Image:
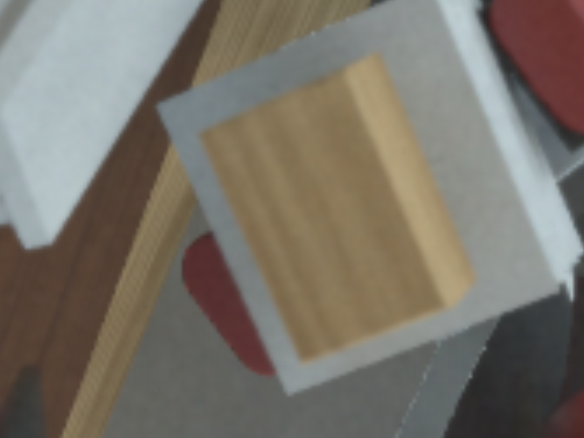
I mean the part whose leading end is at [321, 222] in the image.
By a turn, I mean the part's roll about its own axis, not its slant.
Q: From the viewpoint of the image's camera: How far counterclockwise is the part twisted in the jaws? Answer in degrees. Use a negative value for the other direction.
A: -15
